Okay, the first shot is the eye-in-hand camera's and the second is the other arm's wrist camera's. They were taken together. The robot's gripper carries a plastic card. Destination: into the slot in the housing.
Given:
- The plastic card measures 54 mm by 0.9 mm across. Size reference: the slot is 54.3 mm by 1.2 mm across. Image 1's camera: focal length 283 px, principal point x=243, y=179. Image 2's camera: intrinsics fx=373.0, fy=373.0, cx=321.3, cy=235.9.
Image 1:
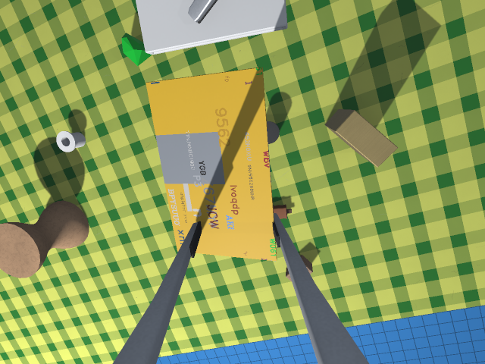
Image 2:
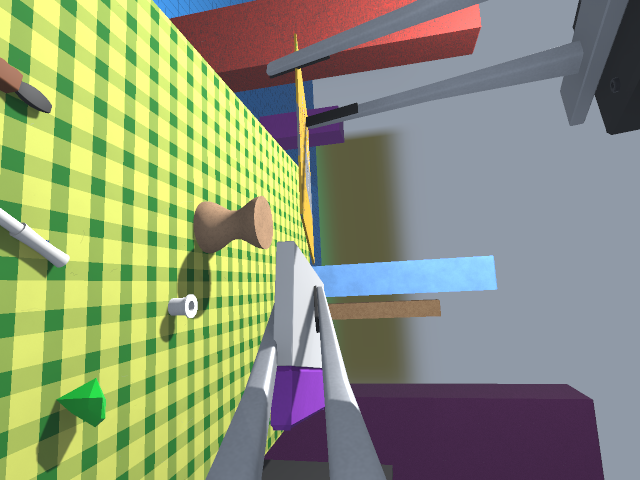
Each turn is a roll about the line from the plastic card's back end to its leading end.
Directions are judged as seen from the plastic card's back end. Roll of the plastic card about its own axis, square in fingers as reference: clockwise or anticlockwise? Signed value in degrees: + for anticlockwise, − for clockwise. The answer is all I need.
20
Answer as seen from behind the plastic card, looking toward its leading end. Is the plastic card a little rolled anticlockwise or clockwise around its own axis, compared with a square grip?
Anticlockwise
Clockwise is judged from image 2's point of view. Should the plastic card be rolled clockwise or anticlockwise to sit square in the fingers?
Anticlockwise
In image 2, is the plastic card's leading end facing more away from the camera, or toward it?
Toward
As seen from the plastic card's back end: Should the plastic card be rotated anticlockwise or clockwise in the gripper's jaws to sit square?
Clockwise
